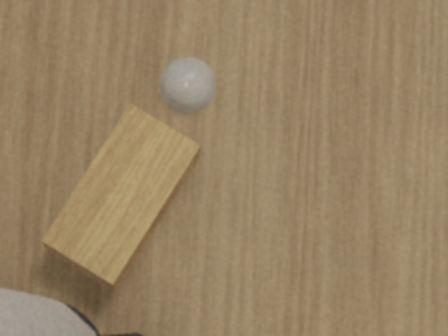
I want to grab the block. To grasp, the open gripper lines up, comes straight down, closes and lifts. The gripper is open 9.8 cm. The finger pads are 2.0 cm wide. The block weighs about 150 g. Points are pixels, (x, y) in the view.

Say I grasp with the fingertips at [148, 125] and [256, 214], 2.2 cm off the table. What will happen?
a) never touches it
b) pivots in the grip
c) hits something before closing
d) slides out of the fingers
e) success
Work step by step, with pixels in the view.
Way in: a finger hits the block at [138, 129].
Answer: c
